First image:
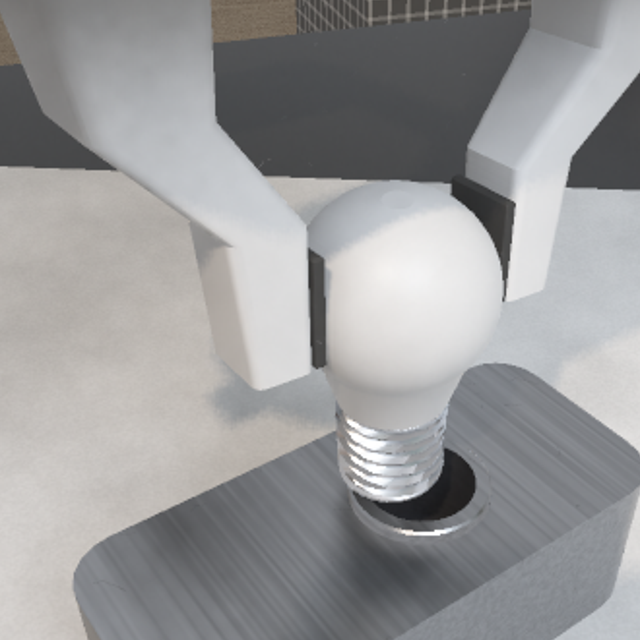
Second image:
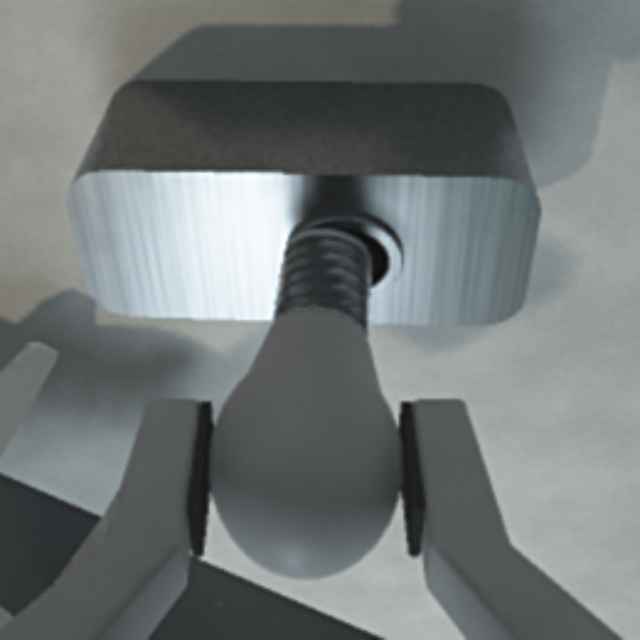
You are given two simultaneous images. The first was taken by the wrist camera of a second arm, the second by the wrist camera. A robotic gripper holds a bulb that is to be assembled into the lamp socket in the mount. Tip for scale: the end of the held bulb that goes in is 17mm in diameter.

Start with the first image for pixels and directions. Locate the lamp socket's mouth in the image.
(420,480)
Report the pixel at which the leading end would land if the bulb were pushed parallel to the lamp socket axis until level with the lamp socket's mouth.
(389,473)
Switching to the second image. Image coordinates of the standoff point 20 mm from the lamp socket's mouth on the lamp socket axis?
(343,357)
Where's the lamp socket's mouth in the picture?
(343,262)
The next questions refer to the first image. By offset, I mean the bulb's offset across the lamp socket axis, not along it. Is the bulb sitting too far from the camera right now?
Yes
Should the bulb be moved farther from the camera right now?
No
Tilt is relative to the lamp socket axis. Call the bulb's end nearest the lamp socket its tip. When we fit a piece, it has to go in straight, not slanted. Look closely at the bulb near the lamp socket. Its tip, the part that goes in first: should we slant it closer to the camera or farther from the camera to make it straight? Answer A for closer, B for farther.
A
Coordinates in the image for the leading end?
(390,463)
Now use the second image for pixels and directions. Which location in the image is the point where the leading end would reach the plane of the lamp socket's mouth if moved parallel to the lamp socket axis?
(327,246)
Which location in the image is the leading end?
(327,256)
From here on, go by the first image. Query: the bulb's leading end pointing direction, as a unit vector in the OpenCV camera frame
[-0.02, 0.70, 0.71]
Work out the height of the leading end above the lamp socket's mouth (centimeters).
0.22 cm
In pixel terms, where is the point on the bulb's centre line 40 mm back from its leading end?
(396,260)
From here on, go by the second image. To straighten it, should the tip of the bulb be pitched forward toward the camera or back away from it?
The tip should be pitched back away from the camera.
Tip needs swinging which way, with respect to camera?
Away from the camera.
